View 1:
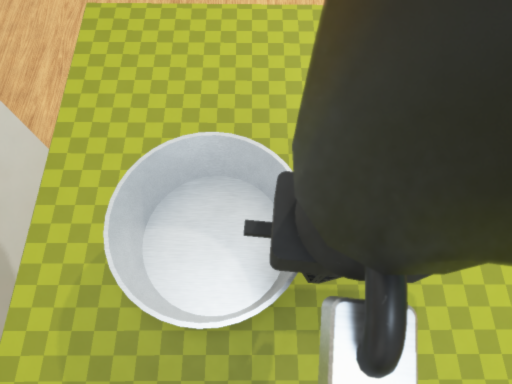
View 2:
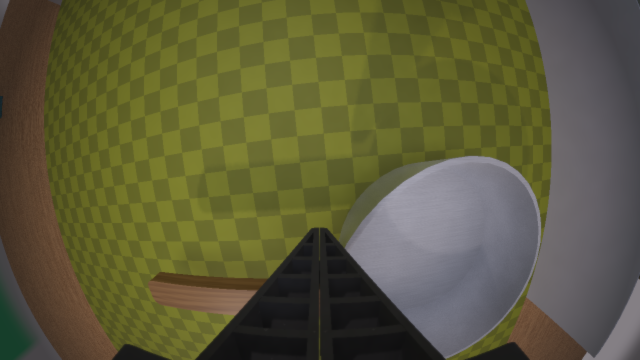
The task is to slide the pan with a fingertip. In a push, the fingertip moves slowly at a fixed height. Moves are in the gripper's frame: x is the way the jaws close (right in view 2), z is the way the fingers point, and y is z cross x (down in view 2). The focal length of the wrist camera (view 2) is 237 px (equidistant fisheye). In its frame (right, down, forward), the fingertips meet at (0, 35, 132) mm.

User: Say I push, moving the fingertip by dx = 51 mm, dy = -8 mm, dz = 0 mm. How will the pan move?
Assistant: It slides, and turns clockwise by about 15° (seen from above).

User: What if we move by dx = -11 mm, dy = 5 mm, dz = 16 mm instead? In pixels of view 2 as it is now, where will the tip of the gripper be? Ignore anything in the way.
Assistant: (302, 239)

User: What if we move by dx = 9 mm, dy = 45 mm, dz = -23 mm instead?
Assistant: (335, 327)
